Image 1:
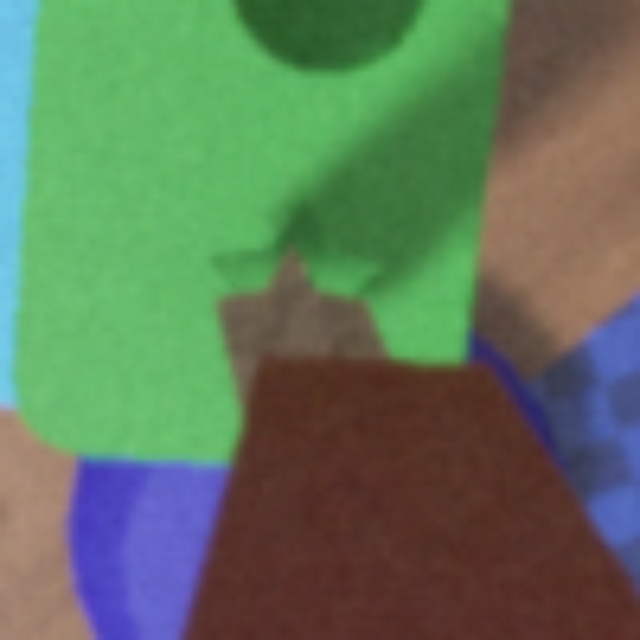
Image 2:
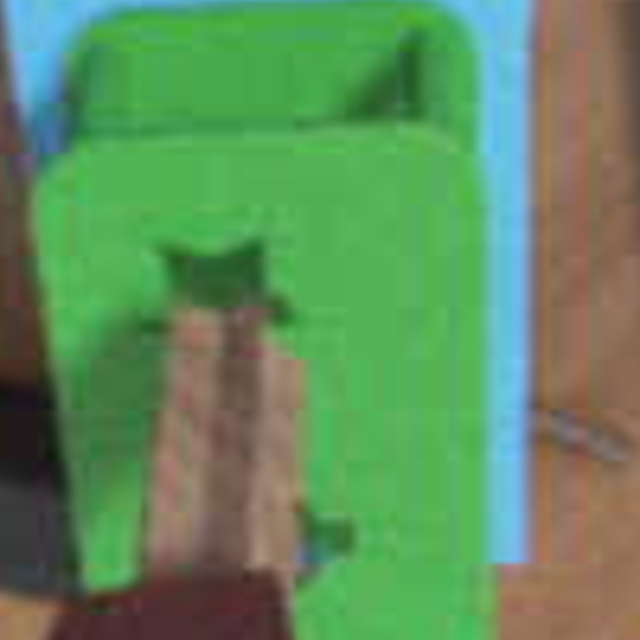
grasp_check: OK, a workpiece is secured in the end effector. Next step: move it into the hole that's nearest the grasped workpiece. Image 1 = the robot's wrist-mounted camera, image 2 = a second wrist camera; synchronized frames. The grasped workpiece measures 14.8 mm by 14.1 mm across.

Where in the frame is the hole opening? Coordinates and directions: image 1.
(296, 290)
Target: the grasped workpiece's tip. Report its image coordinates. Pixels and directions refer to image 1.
(289, 323)
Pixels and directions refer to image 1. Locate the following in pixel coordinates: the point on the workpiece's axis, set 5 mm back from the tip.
(294, 338)
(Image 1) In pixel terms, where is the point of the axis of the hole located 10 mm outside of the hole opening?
(307, 320)
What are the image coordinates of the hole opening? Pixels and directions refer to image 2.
(216, 300)
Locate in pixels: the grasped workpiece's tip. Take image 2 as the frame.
(227, 350)
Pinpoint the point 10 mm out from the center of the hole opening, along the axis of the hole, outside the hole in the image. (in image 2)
(211, 355)
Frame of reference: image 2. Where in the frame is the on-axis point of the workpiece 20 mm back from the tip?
(217, 472)
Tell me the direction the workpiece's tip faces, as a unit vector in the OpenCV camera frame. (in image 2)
[0.06, -0.62, 0.78]
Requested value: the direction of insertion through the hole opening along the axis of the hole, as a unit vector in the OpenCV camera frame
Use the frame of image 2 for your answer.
[0.06, -0.62, 0.78]
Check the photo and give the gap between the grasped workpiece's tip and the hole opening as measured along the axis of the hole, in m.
0.0099
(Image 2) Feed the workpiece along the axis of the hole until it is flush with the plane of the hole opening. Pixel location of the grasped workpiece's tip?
(232, 296)
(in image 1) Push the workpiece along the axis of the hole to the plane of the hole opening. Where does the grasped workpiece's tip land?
(279, 294)
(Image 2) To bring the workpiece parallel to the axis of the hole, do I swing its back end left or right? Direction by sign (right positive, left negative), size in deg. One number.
0
